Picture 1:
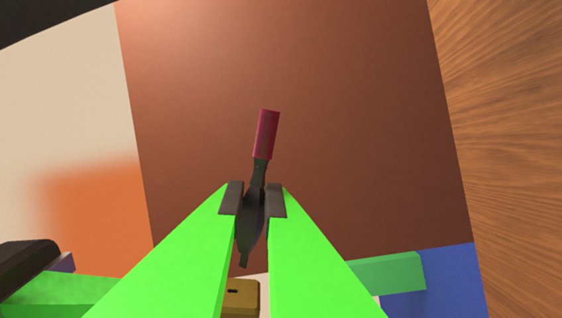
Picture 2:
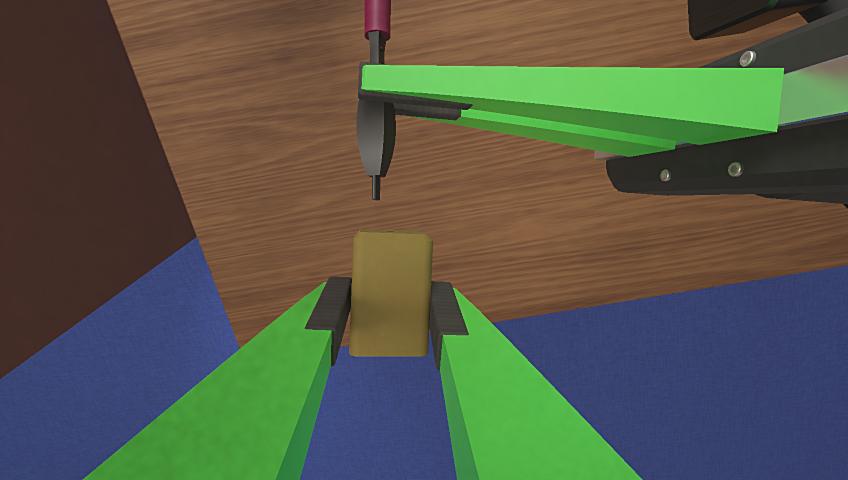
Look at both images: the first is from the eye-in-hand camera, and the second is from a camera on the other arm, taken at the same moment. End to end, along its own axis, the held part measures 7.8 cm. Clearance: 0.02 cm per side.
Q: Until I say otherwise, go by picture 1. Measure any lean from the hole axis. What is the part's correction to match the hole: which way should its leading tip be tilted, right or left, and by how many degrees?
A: Right, 4 degrees
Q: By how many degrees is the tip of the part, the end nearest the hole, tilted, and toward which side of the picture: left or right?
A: 4° to the left
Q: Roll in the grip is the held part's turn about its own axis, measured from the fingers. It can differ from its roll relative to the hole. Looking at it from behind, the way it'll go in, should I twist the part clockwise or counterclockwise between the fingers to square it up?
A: counterclockwise
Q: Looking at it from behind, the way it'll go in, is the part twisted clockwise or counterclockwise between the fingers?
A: clockwise
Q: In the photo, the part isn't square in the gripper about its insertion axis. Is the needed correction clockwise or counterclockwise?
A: Counterclockwise
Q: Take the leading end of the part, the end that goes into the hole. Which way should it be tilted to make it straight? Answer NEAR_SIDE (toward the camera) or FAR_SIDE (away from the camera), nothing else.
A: FAR_SIDE
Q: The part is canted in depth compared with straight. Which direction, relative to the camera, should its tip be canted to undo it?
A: Away from the camera
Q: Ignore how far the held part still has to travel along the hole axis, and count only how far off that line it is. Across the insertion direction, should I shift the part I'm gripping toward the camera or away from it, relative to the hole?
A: I should shift it toward the camera.
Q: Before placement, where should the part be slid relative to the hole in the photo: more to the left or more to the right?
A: It should be slid more to the left.
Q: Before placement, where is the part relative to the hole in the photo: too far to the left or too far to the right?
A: It's too far to the right.
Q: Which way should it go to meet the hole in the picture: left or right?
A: Left
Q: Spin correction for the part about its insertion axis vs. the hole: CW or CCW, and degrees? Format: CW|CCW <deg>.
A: CCW 26
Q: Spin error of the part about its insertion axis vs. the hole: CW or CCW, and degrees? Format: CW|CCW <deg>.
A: CW 26
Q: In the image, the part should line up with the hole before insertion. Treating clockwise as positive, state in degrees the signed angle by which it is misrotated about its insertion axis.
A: +26°
